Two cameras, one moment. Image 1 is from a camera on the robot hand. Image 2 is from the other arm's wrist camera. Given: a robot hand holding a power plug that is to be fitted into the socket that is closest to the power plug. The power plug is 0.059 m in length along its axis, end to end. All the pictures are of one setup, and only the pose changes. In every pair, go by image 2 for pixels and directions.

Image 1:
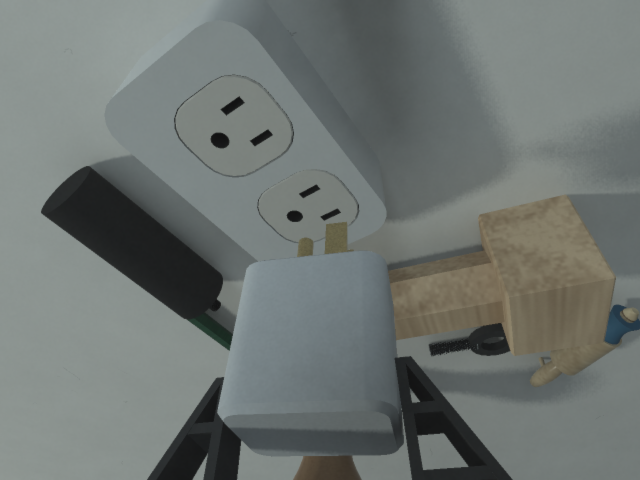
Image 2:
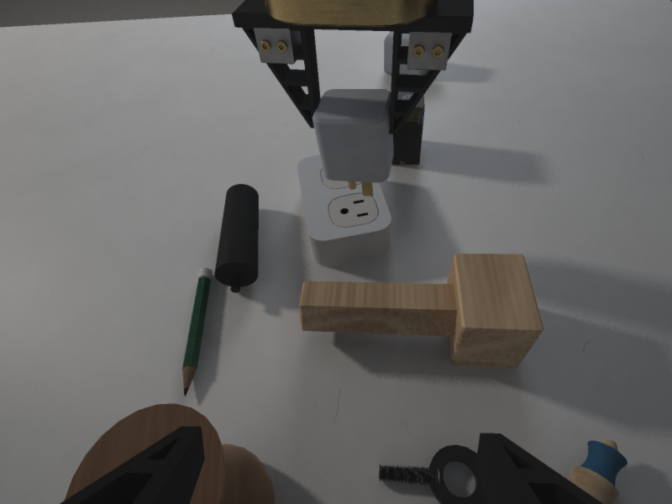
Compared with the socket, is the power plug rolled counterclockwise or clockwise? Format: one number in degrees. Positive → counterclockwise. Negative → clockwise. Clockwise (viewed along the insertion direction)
-22.5

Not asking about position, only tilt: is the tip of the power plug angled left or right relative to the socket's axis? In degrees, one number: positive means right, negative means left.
+2.4
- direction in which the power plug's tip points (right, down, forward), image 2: [0.14, 0.61, 0.78]

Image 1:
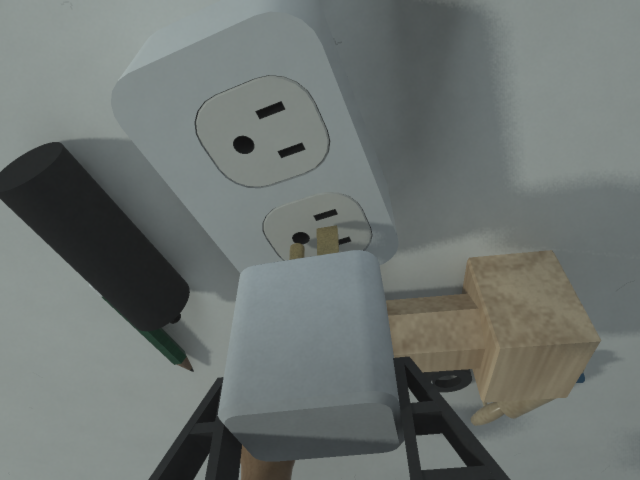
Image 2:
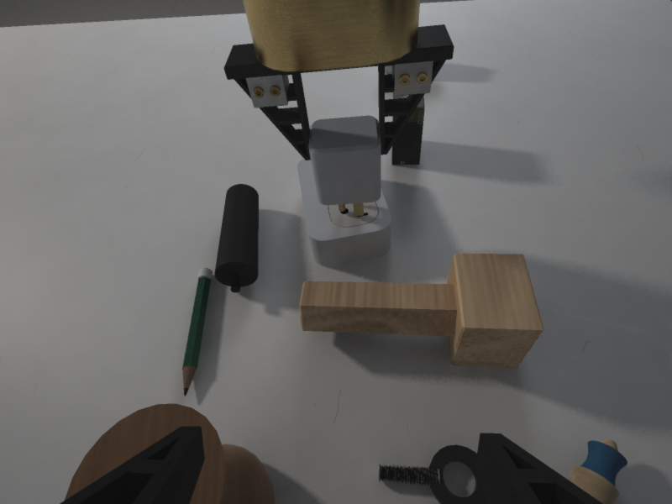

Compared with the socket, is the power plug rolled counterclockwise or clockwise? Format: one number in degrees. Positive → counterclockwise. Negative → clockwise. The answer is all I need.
-9.9

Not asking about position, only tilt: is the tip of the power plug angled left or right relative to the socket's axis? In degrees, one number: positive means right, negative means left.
0.0
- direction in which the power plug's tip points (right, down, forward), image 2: [0.09, 0.62, 0.78]

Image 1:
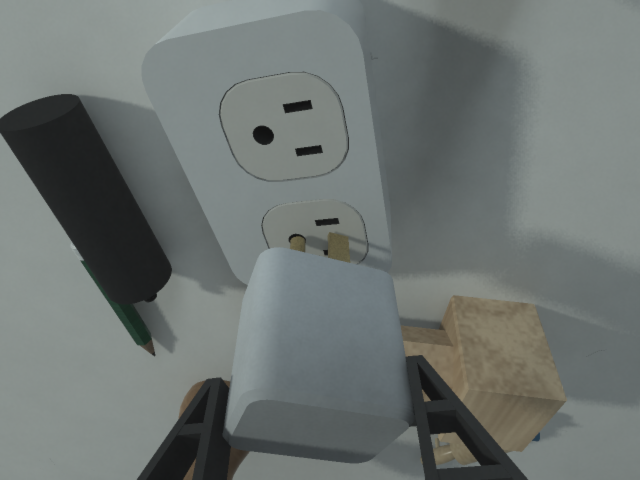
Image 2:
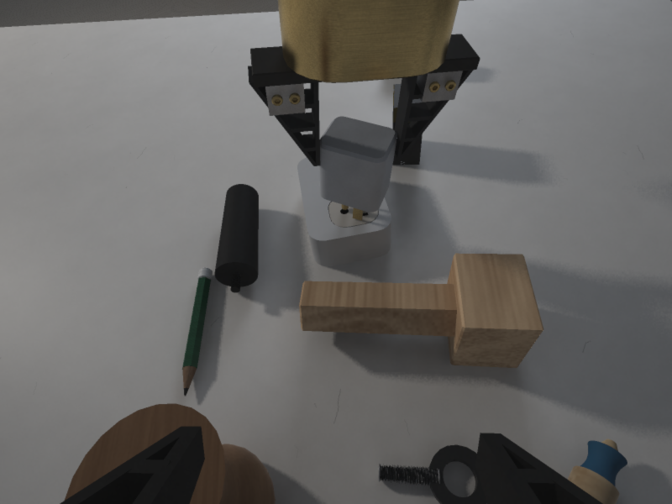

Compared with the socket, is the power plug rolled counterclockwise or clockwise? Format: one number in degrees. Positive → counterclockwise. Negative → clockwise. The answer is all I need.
-31.2

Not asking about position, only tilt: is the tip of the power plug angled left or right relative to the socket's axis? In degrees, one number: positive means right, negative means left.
-6.0
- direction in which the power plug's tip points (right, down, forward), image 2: [-0.01, 0.59, 0.81]

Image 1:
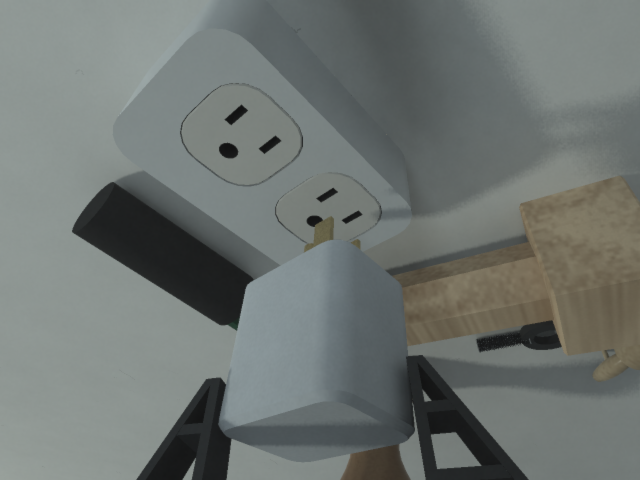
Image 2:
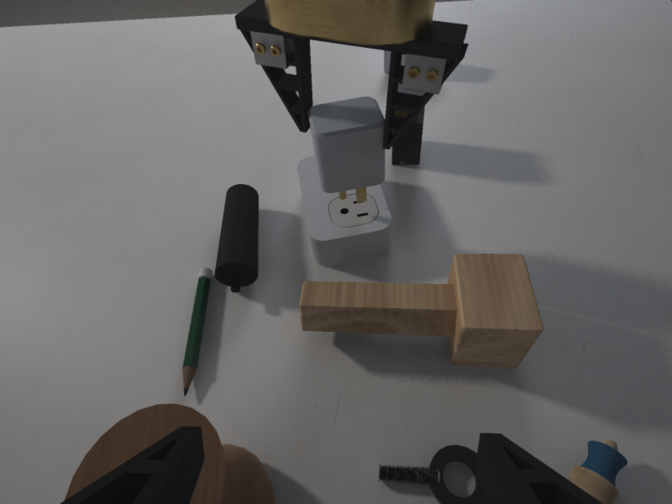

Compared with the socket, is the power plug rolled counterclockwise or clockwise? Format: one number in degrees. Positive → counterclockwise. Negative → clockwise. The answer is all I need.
0.0

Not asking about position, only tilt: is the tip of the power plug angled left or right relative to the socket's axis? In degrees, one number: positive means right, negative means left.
-0.2
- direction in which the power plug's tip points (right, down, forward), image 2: [0.09, 0.63, 0.77]

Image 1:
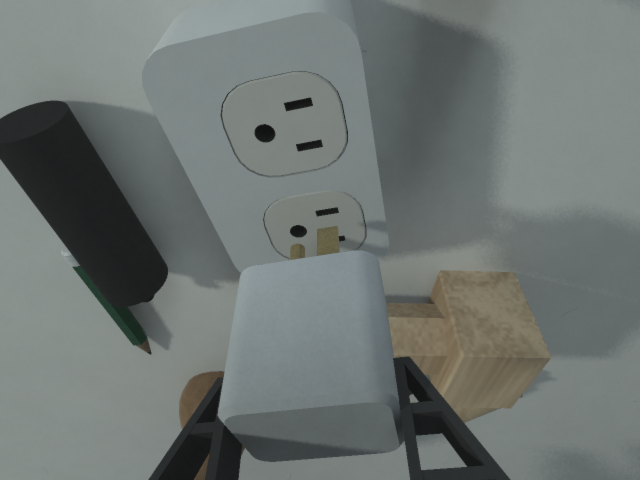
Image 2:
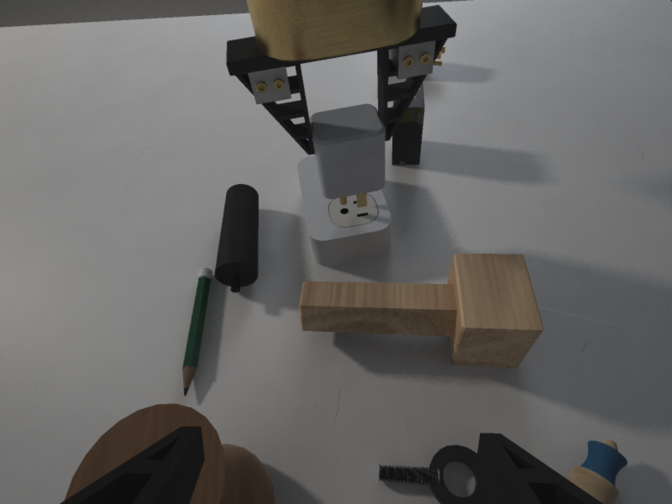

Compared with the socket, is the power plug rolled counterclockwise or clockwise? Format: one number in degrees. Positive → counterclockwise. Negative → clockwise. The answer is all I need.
0.0

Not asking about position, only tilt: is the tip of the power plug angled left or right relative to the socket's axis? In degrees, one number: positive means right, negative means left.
0.0
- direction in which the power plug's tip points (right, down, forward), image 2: [0.09, 0.62, 0.78]

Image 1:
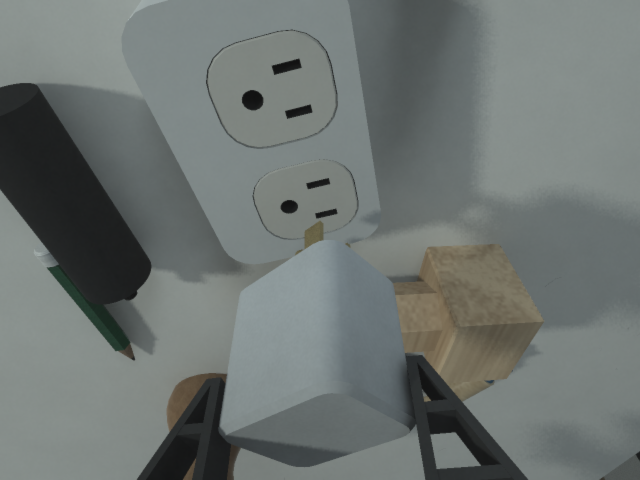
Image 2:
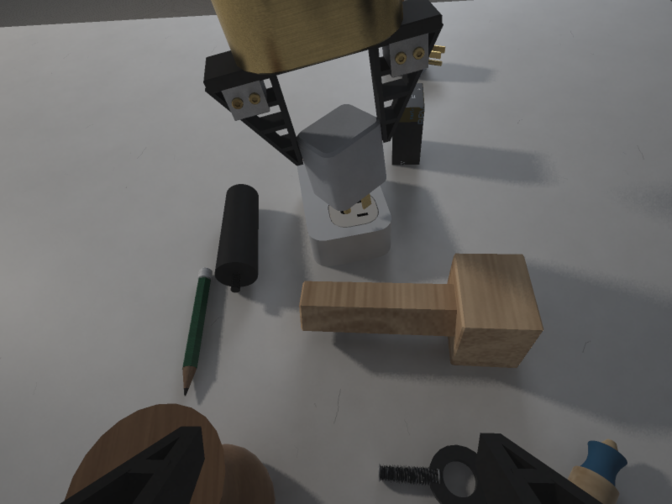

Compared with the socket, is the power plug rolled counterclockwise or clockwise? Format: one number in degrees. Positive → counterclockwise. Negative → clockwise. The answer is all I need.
+30.3

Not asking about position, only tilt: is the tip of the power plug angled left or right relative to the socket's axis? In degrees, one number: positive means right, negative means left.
+5.6
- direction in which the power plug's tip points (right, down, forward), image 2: [0.19, 0.60, 0.78]
